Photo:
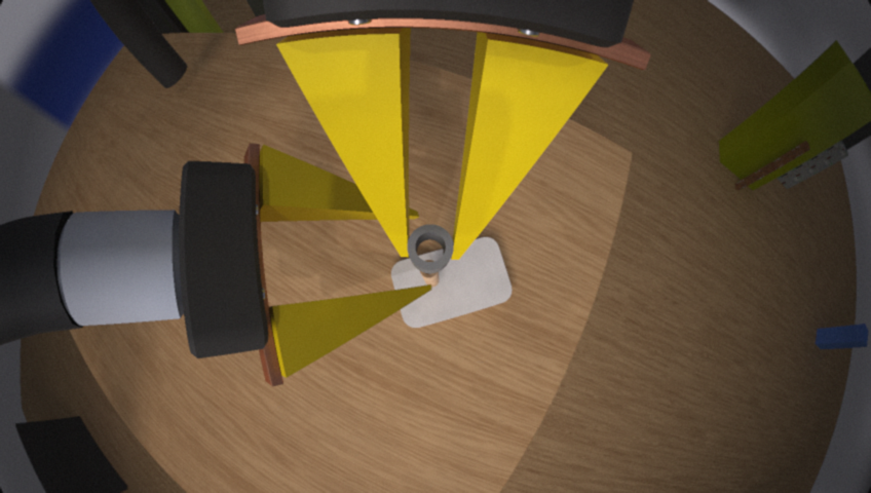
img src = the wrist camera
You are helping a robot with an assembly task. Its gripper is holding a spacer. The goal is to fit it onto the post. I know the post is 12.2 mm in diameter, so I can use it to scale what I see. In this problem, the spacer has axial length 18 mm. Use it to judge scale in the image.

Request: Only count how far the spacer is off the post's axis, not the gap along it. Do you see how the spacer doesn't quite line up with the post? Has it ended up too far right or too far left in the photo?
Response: It's ended up too far right.
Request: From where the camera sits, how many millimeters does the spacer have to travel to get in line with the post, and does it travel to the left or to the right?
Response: 3.2 mm, to the left
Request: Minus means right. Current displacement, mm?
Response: -3.2 mm
